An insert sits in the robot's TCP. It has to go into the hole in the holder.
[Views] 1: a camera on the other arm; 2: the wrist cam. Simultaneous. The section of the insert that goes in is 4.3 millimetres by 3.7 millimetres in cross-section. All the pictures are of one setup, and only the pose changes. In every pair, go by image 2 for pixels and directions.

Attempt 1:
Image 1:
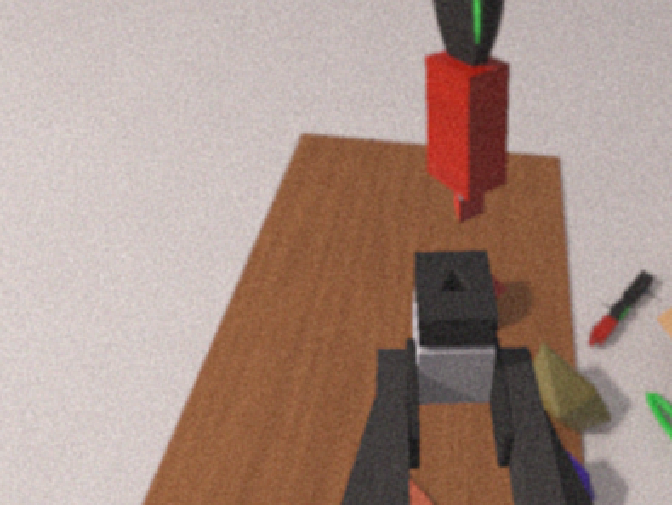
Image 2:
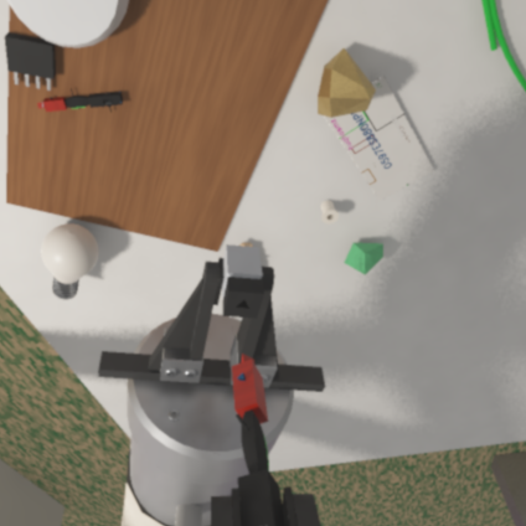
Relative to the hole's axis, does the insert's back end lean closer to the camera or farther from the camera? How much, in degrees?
closer, 12°
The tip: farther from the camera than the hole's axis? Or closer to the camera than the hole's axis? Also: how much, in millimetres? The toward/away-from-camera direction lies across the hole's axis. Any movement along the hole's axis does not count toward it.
farther, 3.6 mm
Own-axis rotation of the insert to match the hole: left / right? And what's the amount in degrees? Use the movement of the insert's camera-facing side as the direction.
right, 32°
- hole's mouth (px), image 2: (243, 305)
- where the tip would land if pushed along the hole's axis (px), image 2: (242, 312)

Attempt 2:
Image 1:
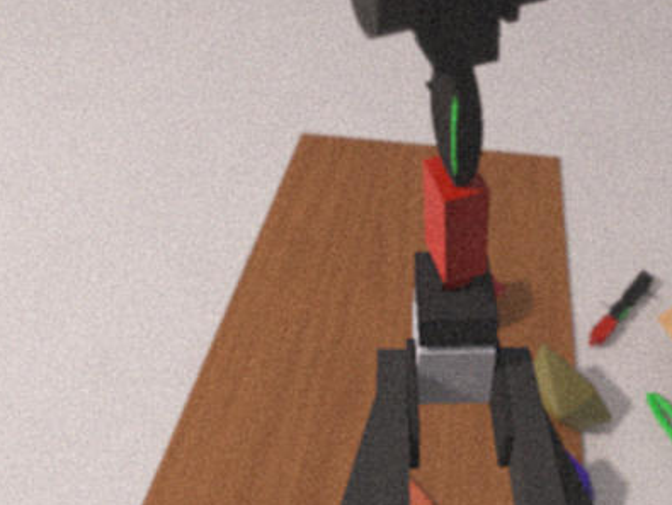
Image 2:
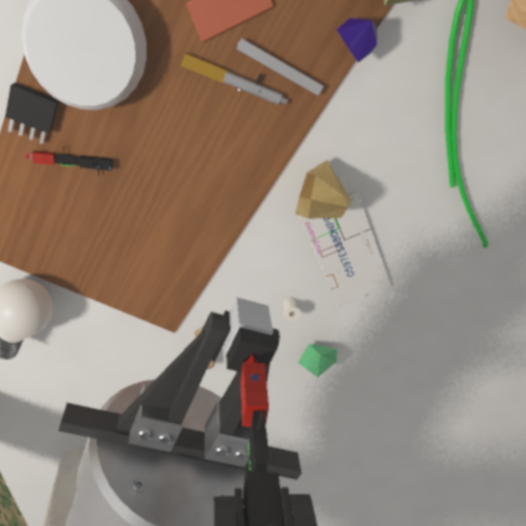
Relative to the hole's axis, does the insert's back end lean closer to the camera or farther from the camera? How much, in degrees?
closer, 1°
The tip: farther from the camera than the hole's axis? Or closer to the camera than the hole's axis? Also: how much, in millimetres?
closer, 0.1 mm
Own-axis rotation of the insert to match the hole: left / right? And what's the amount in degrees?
right, 16°
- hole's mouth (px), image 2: (251, 359)
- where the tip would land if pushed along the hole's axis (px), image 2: (251, 359)

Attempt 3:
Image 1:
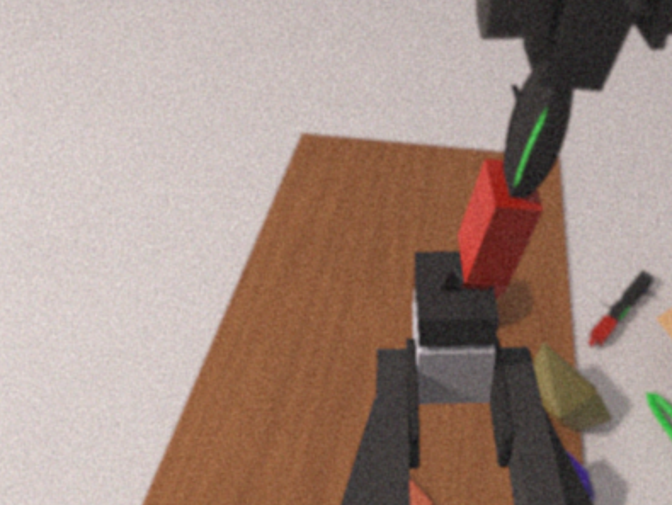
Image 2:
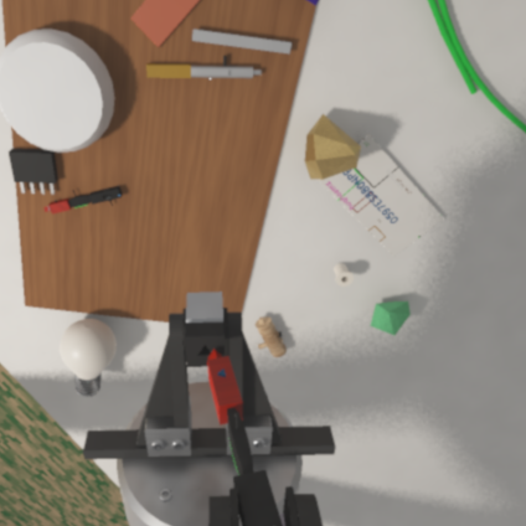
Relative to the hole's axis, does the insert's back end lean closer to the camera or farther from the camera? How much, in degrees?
farther, 4°
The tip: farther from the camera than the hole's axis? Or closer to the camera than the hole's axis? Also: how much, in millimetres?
farther, 0.3 mm
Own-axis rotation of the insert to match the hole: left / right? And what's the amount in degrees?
right, 1°
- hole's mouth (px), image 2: (205, 351)
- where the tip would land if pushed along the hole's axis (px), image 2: (214, 352)

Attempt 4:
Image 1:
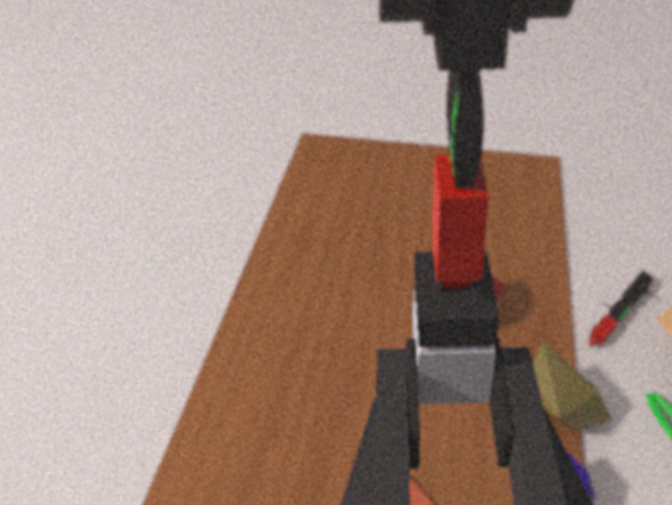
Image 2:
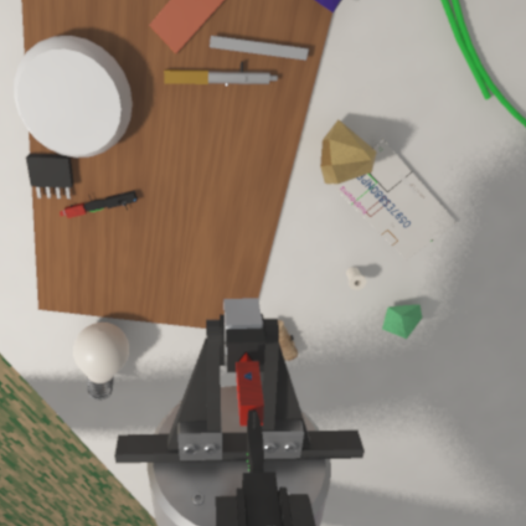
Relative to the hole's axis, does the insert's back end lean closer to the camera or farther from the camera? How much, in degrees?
0°
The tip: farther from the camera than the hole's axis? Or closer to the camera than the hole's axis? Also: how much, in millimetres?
farther, 0.1 mm
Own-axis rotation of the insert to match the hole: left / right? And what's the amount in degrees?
0°
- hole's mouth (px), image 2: (245, 357)
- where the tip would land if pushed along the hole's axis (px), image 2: (245, 358)

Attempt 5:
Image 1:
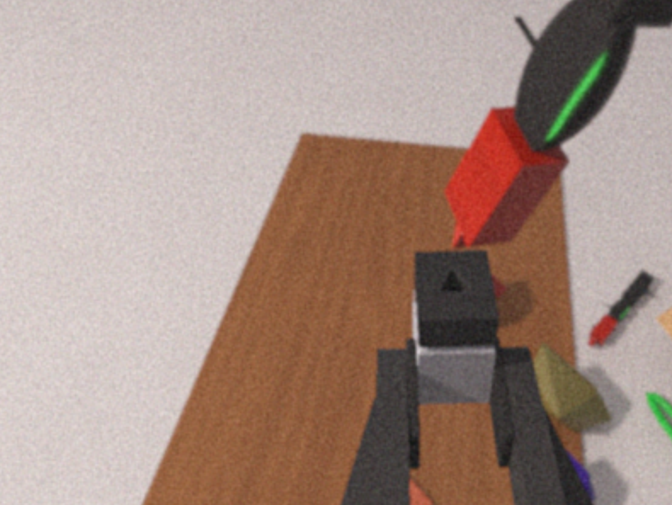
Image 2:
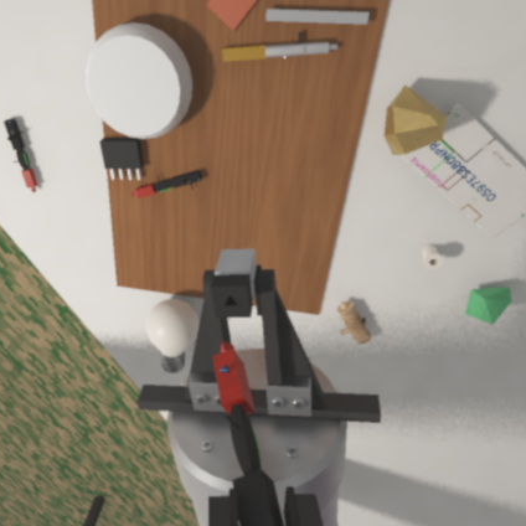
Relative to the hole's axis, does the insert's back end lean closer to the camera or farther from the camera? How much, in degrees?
farther, 4°
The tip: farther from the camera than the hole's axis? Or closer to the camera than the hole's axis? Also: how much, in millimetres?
farther, 4.5 mm
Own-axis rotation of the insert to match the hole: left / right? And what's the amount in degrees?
right, 18°
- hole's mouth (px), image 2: (230, 302)
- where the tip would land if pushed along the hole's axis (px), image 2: (232, 313)
